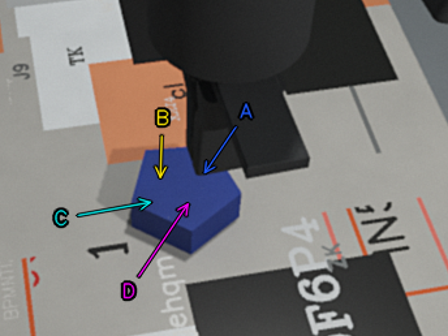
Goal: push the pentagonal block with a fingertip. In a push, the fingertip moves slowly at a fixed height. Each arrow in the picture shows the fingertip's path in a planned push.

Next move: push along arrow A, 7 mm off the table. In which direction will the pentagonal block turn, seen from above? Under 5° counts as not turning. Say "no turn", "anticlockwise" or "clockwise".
no turn

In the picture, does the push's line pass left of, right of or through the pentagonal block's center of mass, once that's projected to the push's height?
Through it

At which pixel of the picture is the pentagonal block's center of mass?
[183, 195]

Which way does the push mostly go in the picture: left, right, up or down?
down

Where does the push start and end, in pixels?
From [236, 126] to [204, 172]
